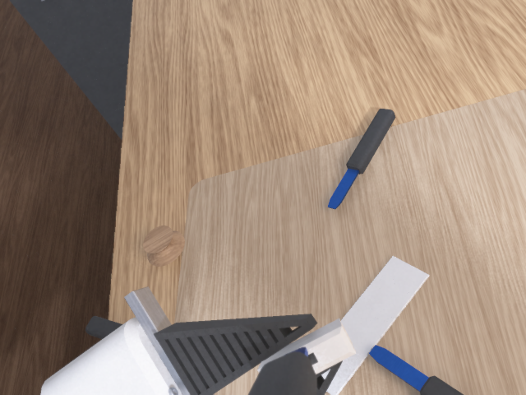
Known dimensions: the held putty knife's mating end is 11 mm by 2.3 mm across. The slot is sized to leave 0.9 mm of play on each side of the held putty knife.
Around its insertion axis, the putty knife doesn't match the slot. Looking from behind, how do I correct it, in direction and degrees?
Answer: Counter-clockwise by 3.9°
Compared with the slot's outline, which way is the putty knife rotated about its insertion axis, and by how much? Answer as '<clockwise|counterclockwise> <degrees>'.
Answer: clockwise 3.9
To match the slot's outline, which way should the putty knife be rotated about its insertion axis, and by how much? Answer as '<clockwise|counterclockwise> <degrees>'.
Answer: counterclockwise 3.9
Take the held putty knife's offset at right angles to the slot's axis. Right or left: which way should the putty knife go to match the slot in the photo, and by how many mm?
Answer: Right, 2.5 mm
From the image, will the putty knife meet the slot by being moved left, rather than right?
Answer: No
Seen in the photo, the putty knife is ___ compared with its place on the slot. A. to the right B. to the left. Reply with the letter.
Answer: B
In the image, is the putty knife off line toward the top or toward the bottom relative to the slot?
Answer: Toward the top
